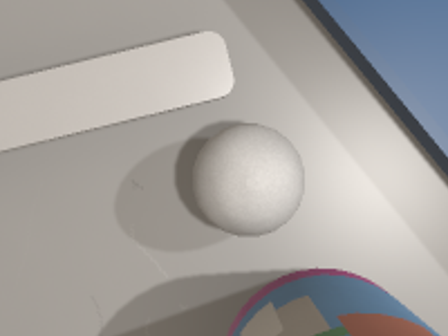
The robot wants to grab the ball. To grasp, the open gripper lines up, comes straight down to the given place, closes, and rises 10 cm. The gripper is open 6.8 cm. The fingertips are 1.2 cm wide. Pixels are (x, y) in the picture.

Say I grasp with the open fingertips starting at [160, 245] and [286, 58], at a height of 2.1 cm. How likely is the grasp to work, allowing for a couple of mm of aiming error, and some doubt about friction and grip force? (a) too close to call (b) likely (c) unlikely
a
